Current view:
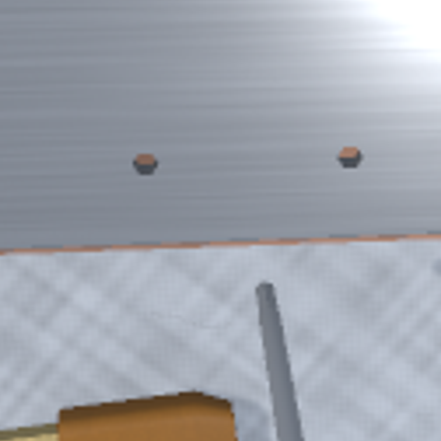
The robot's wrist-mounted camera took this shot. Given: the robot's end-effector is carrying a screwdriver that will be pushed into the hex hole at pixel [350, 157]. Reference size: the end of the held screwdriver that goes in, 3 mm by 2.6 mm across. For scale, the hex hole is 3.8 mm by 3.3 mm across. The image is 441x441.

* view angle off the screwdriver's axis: 23°

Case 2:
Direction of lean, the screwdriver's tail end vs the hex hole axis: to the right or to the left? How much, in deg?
2° right

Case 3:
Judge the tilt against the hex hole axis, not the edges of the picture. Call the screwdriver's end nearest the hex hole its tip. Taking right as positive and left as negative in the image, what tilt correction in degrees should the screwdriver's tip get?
2°

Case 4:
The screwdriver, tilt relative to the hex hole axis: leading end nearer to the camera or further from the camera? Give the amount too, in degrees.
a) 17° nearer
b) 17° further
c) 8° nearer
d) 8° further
d

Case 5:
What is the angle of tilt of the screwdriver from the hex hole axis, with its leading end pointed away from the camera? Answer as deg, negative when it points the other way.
8
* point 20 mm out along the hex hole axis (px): [366, 223]

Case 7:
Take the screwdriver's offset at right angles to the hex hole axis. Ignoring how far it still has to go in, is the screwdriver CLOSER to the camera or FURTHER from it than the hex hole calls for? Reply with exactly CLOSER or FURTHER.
FURTHER
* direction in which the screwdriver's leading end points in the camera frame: [-0.10, -0.40, 0.91]
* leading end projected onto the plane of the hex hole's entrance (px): [260, 252]
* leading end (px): [265, 290]
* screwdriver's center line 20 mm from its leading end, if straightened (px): [274, 367]

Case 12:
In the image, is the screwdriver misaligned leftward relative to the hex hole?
Yes
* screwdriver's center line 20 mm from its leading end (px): [275, 348]

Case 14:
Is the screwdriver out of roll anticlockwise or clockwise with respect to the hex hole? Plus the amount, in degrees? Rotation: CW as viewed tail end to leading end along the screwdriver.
Can't tell exactly from this view: somewhere between 34° clockwise and 10° anticlockwise. A closer look or another angle would help.
